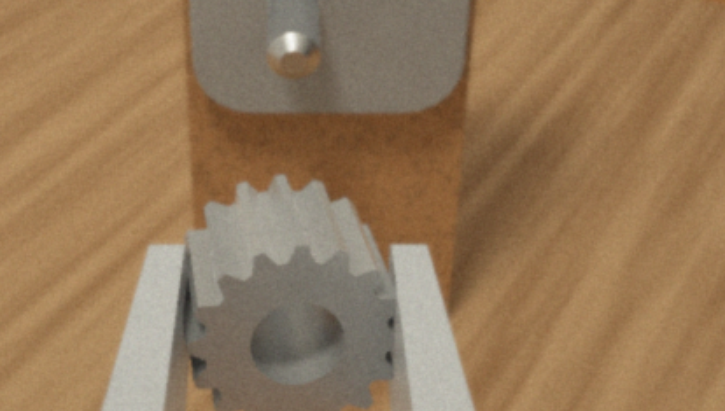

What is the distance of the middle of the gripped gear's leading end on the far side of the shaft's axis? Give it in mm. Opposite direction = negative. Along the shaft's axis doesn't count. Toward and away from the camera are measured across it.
-1.9
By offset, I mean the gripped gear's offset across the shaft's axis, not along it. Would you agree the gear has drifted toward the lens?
Yes
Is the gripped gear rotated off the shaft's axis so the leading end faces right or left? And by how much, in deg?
8° left
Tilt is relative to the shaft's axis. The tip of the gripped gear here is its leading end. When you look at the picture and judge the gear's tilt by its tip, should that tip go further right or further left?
The tip should go further right.
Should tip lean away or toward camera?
toward
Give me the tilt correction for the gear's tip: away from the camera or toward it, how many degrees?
Toward the camera, 12°
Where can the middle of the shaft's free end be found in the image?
[293, 63]
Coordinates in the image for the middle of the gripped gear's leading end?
[276, 265]
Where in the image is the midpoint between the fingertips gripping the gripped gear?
[288, 287]
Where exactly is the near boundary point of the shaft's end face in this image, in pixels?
[293, 50]
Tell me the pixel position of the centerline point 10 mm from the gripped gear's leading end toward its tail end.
[289, 312]
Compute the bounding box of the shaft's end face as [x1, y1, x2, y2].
[279, 51, 307, 74]
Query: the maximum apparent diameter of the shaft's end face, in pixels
28
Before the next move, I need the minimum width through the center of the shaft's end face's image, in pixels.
24
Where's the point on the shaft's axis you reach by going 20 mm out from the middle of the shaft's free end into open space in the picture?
[294, 145]
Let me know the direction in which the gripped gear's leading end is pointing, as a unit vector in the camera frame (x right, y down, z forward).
[-0.14, -0.37, 0.92]
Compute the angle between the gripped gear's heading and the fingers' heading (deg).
14
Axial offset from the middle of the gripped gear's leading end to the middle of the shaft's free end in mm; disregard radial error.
45.5 mm
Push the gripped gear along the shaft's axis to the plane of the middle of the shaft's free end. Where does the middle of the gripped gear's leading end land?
[279, 51]
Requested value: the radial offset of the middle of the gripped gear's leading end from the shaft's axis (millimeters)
2.7
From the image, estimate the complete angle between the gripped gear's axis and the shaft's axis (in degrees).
14
